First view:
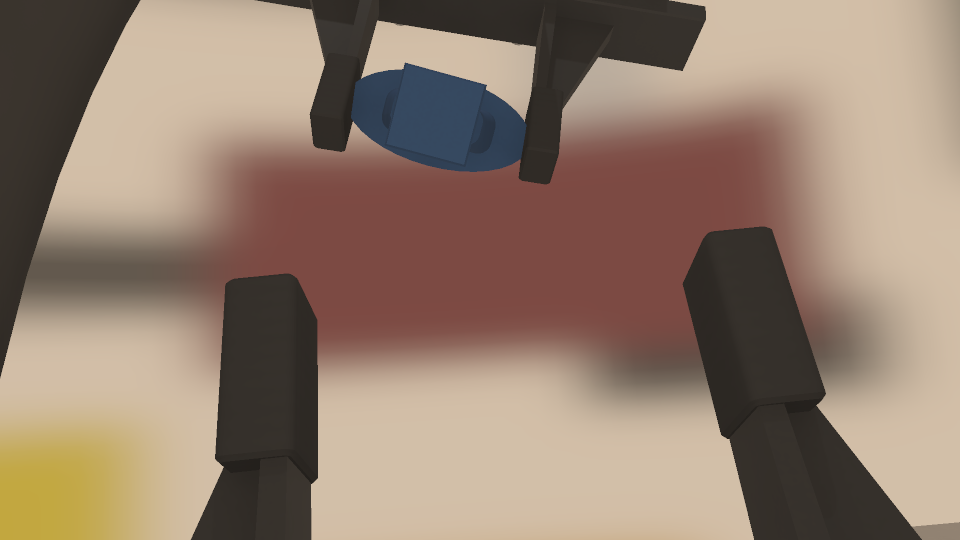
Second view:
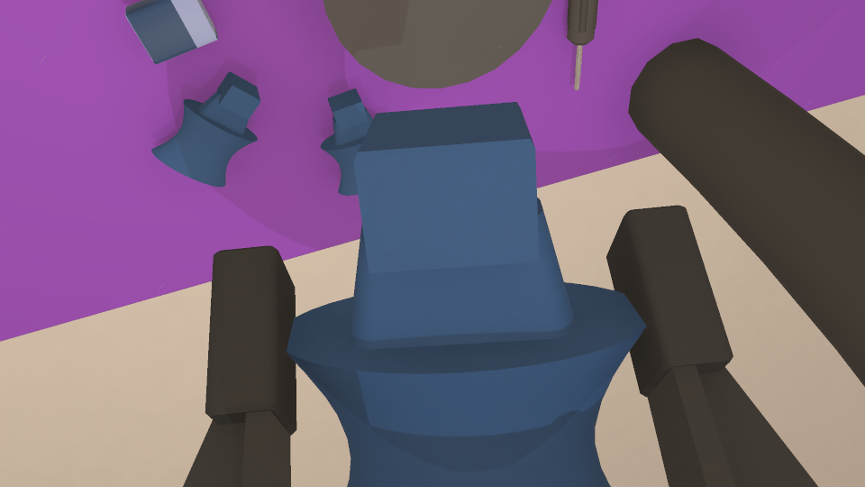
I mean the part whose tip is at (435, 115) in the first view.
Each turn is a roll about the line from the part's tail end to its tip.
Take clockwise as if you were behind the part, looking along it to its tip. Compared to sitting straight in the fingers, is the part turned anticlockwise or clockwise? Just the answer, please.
Anticlockwise

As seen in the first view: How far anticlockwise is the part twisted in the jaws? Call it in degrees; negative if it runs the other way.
-6

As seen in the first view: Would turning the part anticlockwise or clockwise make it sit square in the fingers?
Anticlockwise

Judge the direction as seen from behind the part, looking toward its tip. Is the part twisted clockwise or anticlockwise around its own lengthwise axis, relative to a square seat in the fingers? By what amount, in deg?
Anticlockwise, 6°
